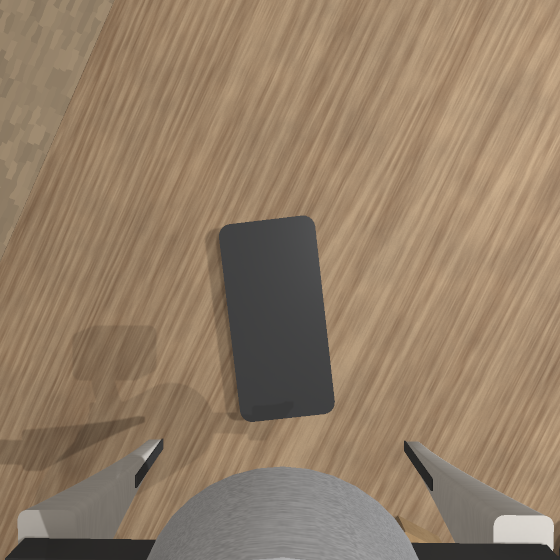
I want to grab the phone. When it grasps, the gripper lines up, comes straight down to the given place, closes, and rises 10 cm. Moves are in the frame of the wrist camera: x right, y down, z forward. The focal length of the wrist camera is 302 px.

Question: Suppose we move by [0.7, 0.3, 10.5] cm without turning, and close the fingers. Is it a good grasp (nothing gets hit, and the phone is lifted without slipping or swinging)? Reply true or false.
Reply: true

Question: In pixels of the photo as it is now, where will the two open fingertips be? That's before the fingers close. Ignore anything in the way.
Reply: [226, 372] and [355, 373]

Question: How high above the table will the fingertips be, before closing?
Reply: 0.5 cm

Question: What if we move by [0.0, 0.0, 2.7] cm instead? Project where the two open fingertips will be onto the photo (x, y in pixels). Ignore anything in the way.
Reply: [184, 413] and [381, 415]

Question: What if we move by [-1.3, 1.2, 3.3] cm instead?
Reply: [162, 432] and [351, 434]

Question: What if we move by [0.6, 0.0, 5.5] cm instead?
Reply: [210, 393] and [376, 394]

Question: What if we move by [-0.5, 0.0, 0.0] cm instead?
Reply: [152, 443] and [392, 445]
